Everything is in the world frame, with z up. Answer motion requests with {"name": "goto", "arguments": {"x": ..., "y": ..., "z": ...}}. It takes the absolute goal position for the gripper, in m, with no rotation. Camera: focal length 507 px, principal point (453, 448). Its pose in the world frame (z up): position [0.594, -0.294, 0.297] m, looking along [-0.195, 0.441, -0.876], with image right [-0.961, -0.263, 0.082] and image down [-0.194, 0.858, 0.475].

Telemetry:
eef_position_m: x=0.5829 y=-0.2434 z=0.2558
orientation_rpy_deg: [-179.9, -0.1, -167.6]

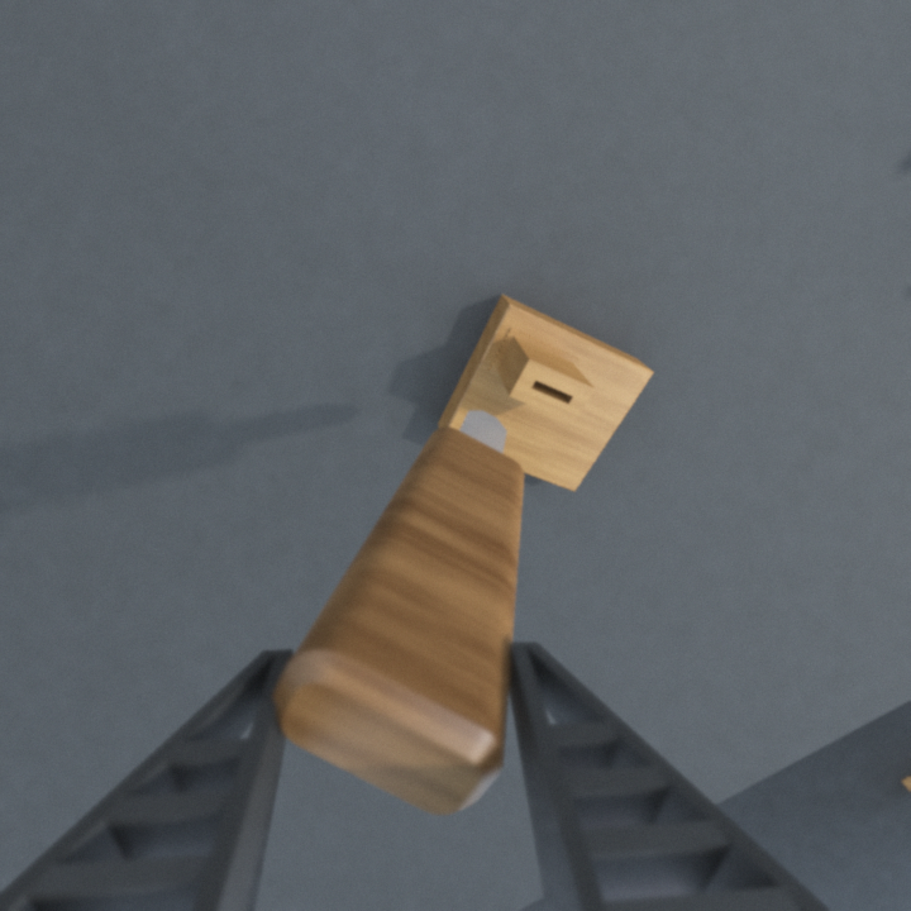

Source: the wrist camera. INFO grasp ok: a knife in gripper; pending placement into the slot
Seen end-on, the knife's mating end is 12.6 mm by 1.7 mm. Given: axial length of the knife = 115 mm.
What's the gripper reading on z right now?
0.2558
